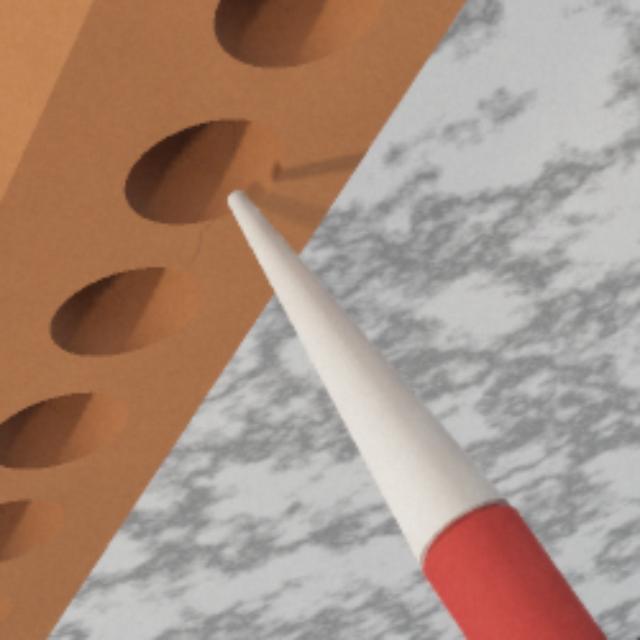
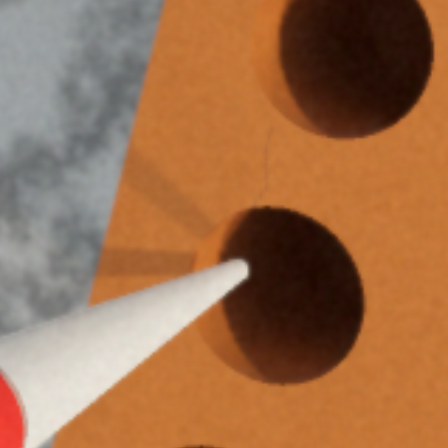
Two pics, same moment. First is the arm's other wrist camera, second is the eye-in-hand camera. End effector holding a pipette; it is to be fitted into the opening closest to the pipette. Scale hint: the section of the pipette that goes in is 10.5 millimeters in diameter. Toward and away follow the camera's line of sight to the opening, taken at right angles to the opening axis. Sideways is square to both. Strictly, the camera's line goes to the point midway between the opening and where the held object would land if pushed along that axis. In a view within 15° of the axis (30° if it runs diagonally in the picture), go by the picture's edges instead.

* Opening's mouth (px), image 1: [206, 173]
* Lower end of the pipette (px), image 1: [235, 197]
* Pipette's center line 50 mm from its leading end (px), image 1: [473, 546]
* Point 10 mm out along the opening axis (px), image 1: [234, 246]
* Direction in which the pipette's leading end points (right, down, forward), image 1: [-0.56, -0.70, 0.45]
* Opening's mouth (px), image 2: [274, 295]
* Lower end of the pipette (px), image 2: [238, 269]
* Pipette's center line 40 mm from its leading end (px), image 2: [27, 384]
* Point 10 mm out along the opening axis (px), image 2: [243, 312]
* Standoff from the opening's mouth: 1.8 mm
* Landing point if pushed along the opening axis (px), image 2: [244, 266]
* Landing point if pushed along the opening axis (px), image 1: [230, 184]

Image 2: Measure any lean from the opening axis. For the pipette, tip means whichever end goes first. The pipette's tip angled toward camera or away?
toward

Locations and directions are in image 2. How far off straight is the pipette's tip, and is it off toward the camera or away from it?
11°, toward the camera

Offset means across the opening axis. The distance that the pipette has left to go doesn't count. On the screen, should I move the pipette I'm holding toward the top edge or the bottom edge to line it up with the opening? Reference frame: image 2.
bottom

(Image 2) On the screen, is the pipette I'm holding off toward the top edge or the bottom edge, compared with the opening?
top

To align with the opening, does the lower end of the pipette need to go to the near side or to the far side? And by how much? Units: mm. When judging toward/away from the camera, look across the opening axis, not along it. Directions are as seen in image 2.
Near side, 1.2 mm

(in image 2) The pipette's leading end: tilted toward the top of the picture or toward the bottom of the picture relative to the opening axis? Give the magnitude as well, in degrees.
Up, 1°

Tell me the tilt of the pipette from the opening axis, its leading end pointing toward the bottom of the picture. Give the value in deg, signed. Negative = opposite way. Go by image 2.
-1
